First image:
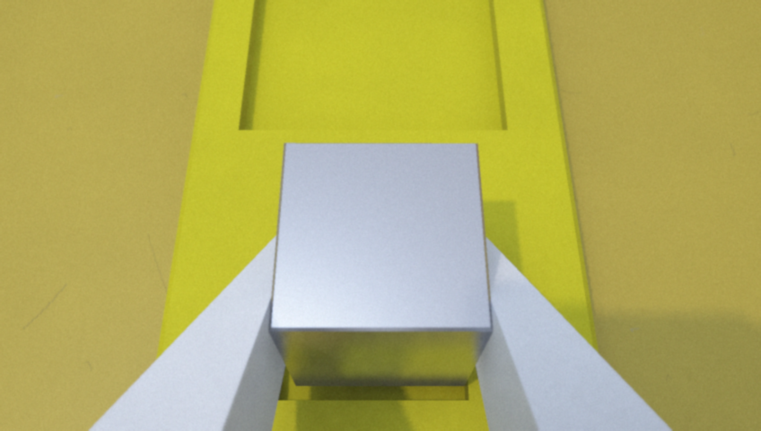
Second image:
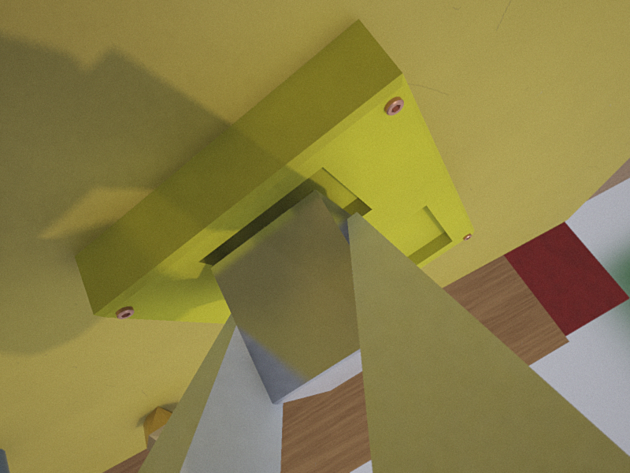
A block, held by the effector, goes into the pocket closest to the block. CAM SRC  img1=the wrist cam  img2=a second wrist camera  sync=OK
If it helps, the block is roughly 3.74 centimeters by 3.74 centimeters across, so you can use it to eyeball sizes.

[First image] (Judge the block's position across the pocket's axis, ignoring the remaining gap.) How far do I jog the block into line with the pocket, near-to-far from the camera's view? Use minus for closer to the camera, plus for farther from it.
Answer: +0.7 mm

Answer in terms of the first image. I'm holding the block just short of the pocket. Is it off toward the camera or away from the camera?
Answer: It's off toward the camera.

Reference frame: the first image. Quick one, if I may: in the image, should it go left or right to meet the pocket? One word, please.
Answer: left
